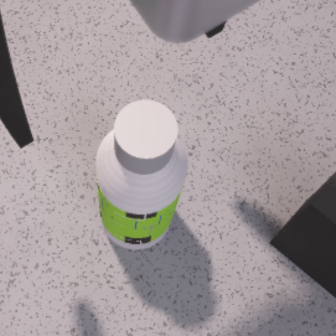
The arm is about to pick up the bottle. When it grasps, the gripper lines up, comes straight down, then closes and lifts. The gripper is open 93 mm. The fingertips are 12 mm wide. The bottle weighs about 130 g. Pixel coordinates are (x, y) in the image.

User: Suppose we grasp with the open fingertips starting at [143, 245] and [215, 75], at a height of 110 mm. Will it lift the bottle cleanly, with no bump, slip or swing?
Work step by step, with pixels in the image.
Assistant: Way in: clear.
The fingers overlap it by 20 mm from their tips.
They meet a corner or a slope.
That's too steep for friction to hold.
Answer: No
